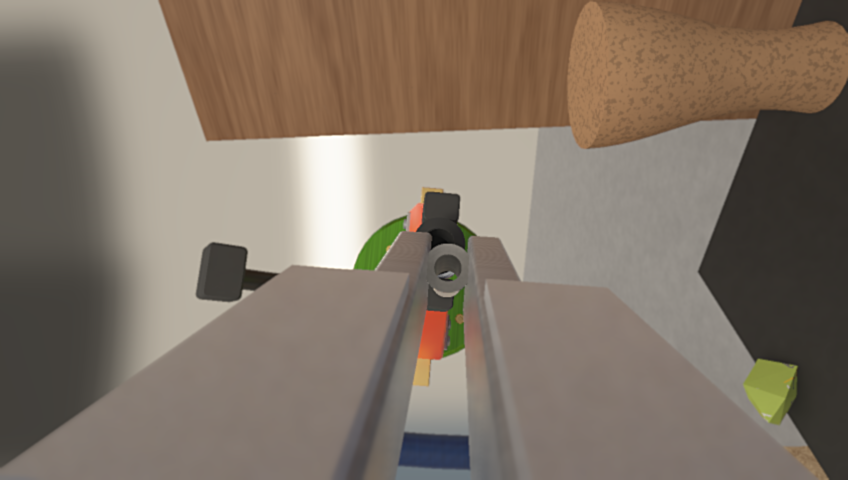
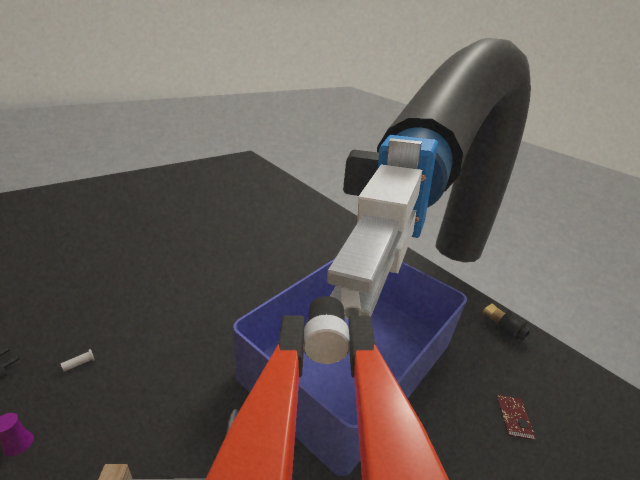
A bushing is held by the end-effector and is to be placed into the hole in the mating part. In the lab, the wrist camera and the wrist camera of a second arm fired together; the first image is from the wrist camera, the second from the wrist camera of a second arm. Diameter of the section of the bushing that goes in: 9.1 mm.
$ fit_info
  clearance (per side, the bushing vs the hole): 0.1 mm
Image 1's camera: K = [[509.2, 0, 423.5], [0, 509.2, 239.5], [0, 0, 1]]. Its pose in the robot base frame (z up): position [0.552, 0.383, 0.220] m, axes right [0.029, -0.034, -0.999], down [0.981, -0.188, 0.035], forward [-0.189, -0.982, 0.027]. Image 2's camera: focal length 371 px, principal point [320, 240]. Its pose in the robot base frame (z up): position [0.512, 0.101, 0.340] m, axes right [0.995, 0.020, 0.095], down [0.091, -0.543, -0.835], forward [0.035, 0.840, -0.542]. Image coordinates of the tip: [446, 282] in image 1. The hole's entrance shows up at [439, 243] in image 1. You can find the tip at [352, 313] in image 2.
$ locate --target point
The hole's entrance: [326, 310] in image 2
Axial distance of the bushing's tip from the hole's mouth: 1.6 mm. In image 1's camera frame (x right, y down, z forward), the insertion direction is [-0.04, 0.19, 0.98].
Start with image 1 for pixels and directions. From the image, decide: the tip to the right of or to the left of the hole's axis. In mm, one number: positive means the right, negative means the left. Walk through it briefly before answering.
Tip at [446, 282], hole at [439, 243]
Gap along the axis ≈ 1.6 mm
Pushed straight in, it lands at [446, 282]
Its miss has a component of 7.0 px to the right
Scale that way ≈ 3.25 px/mm
Offset = 7.0 / 3.25 = 2.2 mm
Answer: 2.2

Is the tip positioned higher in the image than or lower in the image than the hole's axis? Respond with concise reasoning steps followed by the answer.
Tip at [446, 282], hole at [439, 243]
Gap along the axis ≈ 1.6 mm
Pushed straight in, it lands at [446, 282]
Its miss has a component of 39.5 px toward the bottom of the picture
Scale that way ≈ 3.23 px/mm
Offset = 39.5 / 3.23 = 12.2 mm
Answer: Lower

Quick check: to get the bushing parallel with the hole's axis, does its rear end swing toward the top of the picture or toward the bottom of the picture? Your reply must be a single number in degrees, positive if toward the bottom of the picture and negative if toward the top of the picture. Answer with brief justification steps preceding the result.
Tip at [446, 282]
20 mm back along its center line: [447, 272]
If it were straight, that would be at [453, 273]
The difference has a component of 1.6 px toward the top of the picture
At about 3.78 px/mm, that's 1.6 / 3.78 = 0.4 mm
Its rear end leans asin(0.4 / 20) = 1° that way, so its tip points toward the bottom of the picture
Answer: 1

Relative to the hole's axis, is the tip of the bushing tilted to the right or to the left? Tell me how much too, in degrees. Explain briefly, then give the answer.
Tip at [446, 282]
20 mm back along its center line: [447, 272]
If it were straight, that would be at [453, 273]
The difference has a component of 5.6 px to the left
At about 3.79 px/mm, that's 5.6 / 3.79 = 1.5 mm
Its rear end leans asin(1.5 / 20) = 4° that way, so its tip points to the right
Answer: Right, 4°
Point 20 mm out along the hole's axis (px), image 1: [444, 229]
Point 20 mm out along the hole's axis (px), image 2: [326, 284]
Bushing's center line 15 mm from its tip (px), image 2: [349, 292]
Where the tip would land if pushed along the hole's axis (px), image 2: [352, 315]
